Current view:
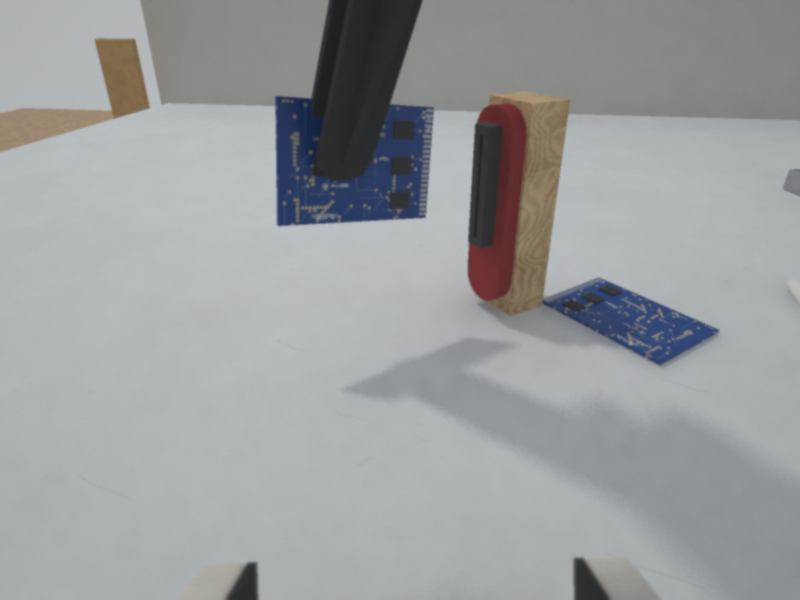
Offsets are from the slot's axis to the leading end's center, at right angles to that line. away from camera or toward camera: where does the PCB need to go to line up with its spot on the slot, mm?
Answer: toward camera, 3.4 mm

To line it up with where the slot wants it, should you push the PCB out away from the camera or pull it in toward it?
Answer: Pull in

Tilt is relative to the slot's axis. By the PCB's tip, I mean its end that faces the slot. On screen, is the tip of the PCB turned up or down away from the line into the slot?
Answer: down

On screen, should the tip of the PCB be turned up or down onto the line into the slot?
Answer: up

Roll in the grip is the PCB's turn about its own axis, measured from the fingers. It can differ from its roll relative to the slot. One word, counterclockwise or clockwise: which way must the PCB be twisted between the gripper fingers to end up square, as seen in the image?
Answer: clockwise

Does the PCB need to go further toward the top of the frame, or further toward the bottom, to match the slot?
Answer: Further toward the bottom

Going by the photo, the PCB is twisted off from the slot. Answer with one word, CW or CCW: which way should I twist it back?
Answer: CW

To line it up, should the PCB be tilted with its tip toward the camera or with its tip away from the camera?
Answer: Tilt it 4° with its tip toward the camera.

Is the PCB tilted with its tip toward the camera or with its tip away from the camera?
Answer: It's tilted 4° with its tip away from the camera.
